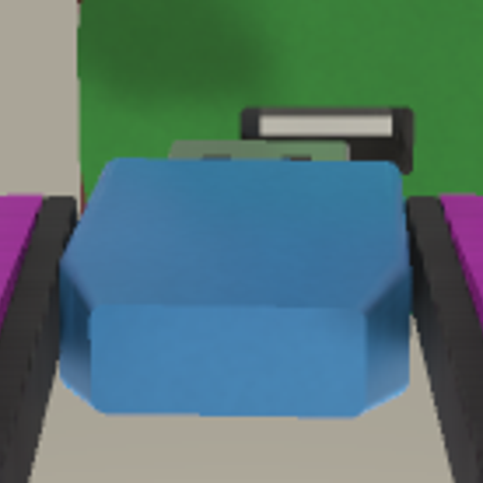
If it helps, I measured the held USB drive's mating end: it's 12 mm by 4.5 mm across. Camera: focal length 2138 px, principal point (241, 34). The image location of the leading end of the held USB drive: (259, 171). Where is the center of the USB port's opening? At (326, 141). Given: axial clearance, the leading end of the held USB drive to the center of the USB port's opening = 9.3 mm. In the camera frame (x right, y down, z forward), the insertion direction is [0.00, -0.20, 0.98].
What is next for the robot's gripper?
Swing the held USB drive's tail end 3 deg right, pivoting on its tip. Move the held USB drive 5.0 mm right. Then push it straight in.
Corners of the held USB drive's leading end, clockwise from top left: (172, 138), (347, 140), (346, 204), (172, 202)
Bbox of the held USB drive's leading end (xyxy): [172, 138, 347, 204]
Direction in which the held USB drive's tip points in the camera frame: [0.05, -0.18, 0.98]
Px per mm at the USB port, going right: 13.7
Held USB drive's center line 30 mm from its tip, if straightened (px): (264, 313)
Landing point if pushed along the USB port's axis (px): (258, 138)
